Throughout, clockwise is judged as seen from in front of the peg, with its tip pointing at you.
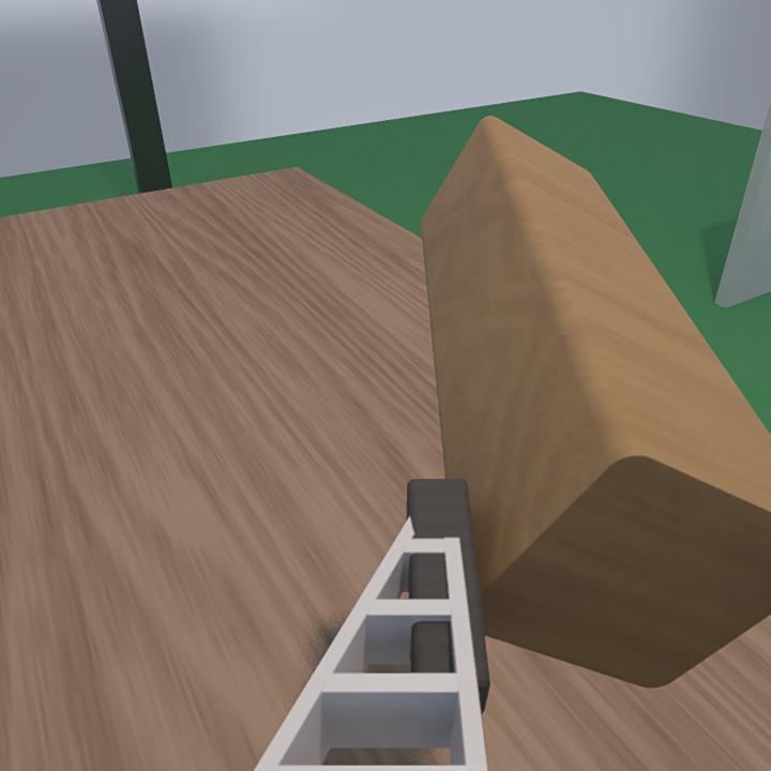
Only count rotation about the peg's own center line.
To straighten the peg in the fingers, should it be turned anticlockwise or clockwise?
Clockwise
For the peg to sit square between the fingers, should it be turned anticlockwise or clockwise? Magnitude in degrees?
Clockwise, 28 degrees
